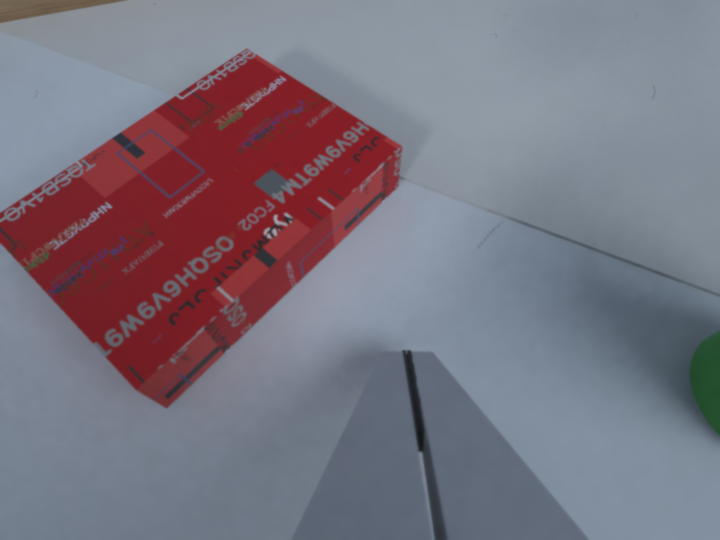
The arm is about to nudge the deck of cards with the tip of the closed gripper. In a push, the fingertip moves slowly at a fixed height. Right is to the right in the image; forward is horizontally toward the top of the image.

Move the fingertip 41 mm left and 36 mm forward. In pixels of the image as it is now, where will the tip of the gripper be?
[242, 225]

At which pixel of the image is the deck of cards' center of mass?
[212, 203]

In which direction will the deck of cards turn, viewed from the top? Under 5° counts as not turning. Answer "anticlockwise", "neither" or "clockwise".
neither
